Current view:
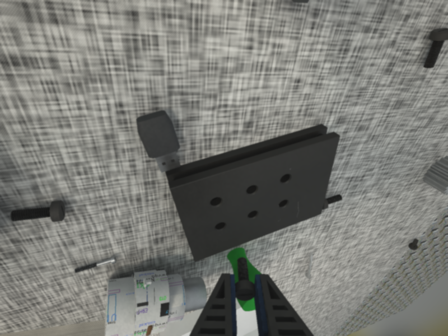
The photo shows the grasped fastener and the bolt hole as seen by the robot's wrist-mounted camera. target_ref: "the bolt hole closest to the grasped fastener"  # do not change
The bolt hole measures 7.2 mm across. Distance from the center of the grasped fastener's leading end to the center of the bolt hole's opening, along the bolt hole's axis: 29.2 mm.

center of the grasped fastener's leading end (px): (242, 260)
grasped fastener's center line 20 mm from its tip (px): (244, 291)
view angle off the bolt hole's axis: 53 deg
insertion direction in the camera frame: [-0.33, -0.57, 0.75]
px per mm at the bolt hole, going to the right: 1.4
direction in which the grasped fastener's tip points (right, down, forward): [0.01, -0.47, 0.88]
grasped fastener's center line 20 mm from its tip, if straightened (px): (256, 292)
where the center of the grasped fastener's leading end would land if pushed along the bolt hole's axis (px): (225, 224)
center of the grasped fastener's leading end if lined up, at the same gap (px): (236, 263)

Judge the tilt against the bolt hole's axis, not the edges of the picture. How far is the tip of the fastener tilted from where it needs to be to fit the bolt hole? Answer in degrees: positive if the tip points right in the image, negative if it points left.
+16°

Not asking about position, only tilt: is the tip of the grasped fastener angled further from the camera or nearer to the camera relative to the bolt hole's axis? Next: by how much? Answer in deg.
further, 14 deg

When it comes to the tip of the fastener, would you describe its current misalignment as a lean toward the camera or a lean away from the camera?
Away
